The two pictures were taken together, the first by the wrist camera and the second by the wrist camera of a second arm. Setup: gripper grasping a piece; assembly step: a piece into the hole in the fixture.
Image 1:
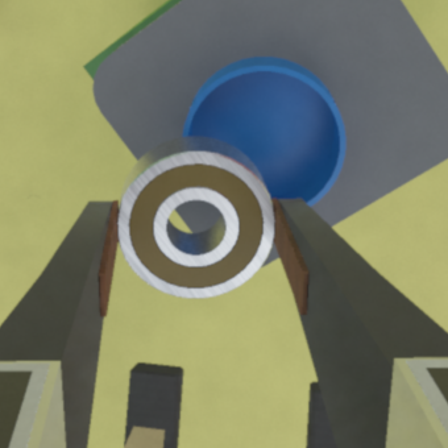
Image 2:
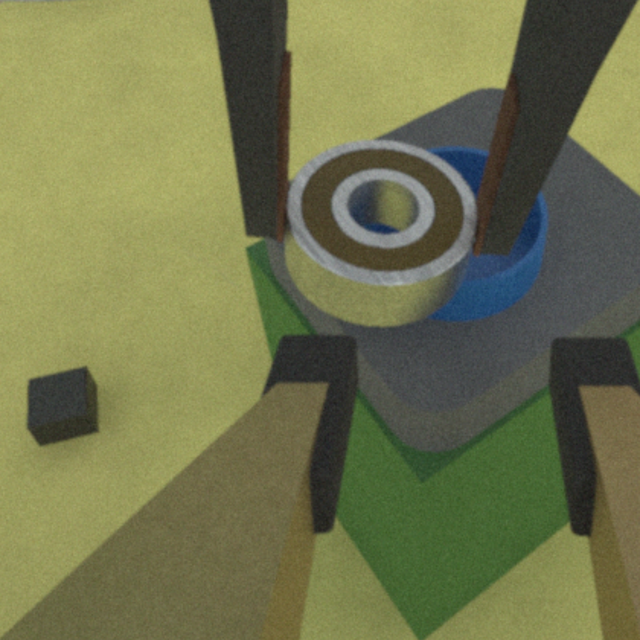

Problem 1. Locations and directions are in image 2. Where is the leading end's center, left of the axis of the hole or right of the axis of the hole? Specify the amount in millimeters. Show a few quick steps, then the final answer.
Leading end at (377, 249), hole at (456, 211)
Gap along the axis ≈ 5.0 mm
Pushed straight in, it lands at (378, 265)
Its miss has a component of 78.0 px left
Scale that way ≈ 5.21 px/mm
Offset = 78.0 / 5.21 = 15.0 mm
Final answer: left, 15.0 mm
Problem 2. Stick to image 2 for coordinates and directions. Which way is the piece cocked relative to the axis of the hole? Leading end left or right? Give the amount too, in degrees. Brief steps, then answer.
Leading end at (377, 249)
10 mm back along its center line: (382, 213)
If it were straight, that would be at (375, 214)
The difference has a component of 7.0 px right
At about 5.76 px/mm, that's 7.0 / 5.76 = 1.2 mm
Its tail end leans asin(1.2 / 10) = 7° that way, so its leading end points left
Final answer: left, 7°
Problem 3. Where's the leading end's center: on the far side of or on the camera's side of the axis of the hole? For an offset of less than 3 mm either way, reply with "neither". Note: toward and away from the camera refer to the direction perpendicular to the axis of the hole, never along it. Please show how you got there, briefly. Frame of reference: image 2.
Image 2: leading end at (377, 249), hole at (456, 211)
Image 1: leading end at (193, 207), hole at (262, 145)
Let g be the gap along the axis, d the offset away from image 2's camera, and s the offset to the right in image 2
s ≈ -15.0 mm
In image 2 it looks -7.6 mm out along the axis: 0.65 g + 0.76 d + 0.05 s = -7.6
In image 1 it looks 13.2 mm out along the axis: 0.29 g - 0.95 d + 0.06 s = 13.2
Solving: g = 5.0 mm, d = -13.3 mm
Final answer: camera's side
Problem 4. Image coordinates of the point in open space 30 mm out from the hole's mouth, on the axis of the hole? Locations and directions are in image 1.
(264, 193)
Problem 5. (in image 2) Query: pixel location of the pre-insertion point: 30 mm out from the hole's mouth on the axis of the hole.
(462, 98)
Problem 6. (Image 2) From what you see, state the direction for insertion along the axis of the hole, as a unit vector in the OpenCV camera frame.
[-0.03, 0.68, 0.74]
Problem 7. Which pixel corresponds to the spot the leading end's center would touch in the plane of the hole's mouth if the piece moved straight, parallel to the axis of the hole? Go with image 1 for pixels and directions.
(195, 199)
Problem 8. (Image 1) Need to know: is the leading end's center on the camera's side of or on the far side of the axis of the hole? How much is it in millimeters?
far side, 14.5 mm
